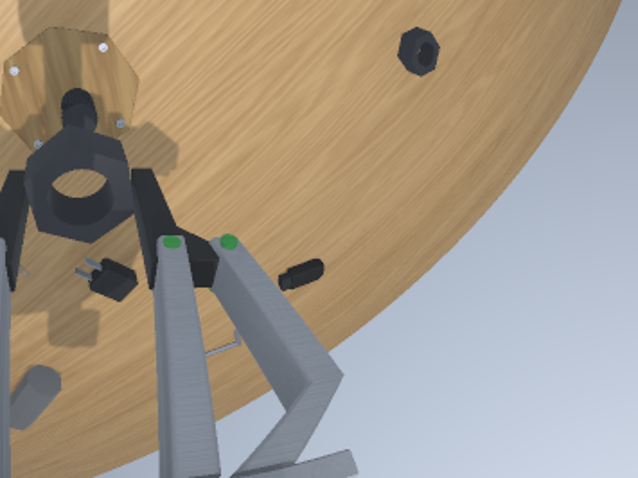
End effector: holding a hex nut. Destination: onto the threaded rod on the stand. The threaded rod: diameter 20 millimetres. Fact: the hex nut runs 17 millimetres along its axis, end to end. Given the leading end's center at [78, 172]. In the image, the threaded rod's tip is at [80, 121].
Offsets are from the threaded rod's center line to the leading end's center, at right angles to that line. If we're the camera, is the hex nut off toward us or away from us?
toward us
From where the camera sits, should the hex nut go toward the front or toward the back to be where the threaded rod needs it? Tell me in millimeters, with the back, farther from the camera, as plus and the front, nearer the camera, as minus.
+13.6 mm
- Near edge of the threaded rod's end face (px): [78, 106]
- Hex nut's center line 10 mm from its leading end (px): [80, 187]
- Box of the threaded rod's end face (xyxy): [63, 106, 96, 136]
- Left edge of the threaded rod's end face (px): [63, 123]
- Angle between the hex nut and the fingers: 3°
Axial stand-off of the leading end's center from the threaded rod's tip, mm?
Unclear from this far: probably 69 to 92 mm. A closer look would settle it.
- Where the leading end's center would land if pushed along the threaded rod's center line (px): [70, 99]
